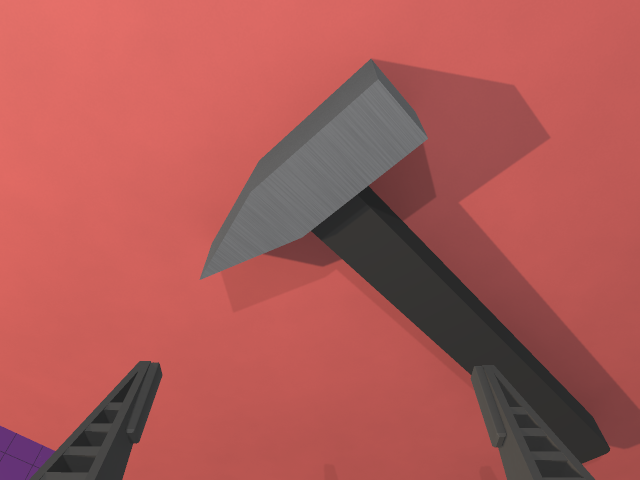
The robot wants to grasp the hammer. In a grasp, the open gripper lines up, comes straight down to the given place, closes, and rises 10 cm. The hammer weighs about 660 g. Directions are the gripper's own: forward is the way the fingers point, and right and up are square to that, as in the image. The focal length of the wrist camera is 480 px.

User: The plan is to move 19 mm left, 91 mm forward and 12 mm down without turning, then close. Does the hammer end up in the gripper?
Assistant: No
